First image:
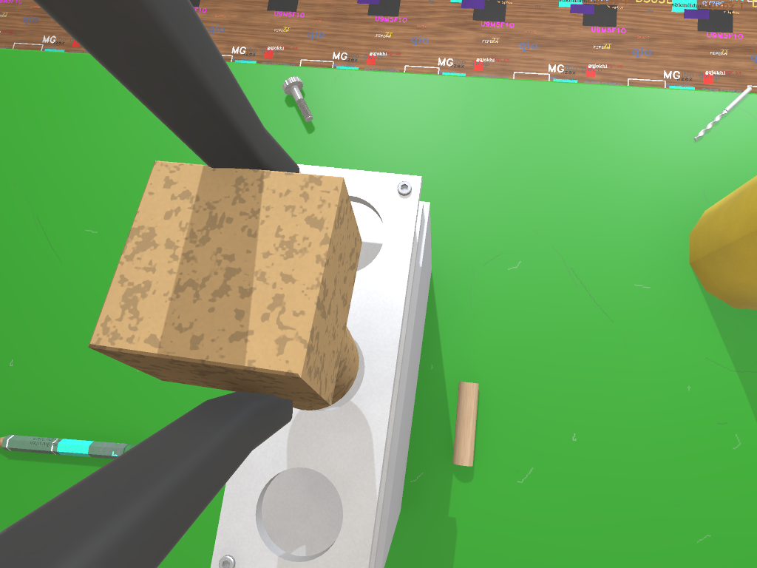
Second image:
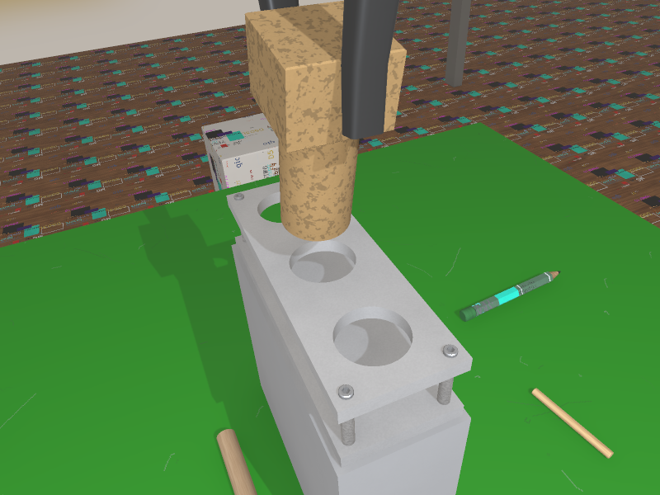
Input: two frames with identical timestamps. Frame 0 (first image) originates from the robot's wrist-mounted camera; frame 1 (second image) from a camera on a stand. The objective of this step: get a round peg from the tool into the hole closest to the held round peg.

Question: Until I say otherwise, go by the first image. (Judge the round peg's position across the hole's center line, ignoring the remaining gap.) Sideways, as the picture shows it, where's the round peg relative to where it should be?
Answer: Too far right
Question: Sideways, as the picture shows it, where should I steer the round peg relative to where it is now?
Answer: Further left
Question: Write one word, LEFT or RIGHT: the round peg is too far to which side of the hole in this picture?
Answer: RIGHT
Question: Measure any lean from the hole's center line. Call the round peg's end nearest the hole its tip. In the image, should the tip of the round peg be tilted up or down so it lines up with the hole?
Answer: up
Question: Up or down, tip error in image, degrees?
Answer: Down 11°
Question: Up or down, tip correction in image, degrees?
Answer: Up 11°
